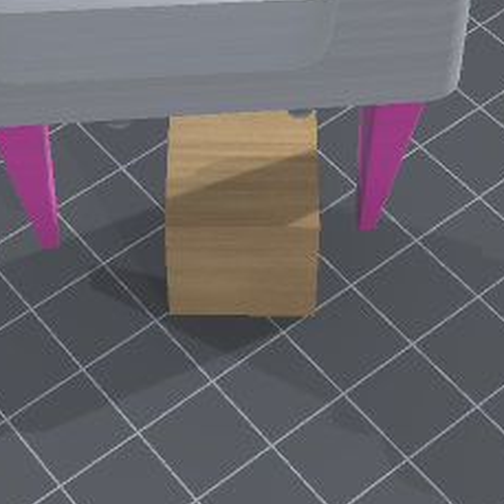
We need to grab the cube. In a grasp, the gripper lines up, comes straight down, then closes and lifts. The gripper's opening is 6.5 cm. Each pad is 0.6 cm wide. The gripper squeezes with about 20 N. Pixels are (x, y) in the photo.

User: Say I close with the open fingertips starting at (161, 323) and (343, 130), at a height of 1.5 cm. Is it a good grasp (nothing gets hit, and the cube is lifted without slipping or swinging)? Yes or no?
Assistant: Yes
